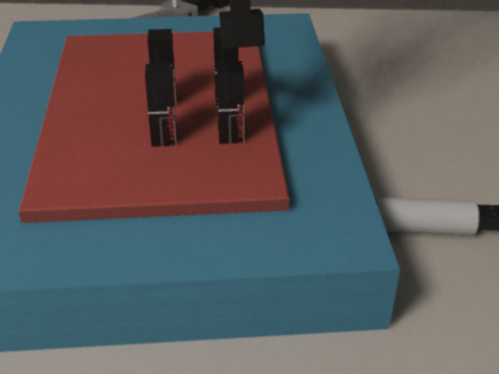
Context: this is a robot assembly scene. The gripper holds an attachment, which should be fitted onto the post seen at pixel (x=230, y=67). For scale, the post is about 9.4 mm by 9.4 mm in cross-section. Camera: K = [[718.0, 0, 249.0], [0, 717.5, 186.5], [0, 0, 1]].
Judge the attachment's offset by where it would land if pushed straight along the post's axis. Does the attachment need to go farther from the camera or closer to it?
Closer to the camera, by 10 mm.
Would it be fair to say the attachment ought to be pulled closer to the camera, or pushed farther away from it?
pulled
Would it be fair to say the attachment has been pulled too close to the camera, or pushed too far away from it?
pushed
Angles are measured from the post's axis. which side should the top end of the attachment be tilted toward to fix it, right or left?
right
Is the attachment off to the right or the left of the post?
It's off to the right.
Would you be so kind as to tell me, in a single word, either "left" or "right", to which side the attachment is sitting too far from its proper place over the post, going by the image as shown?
right
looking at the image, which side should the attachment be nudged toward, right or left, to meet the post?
left
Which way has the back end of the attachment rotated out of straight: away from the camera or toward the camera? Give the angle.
Away from the camera, 15.8°
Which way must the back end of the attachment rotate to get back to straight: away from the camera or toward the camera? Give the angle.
Toward the camera, 15.8°
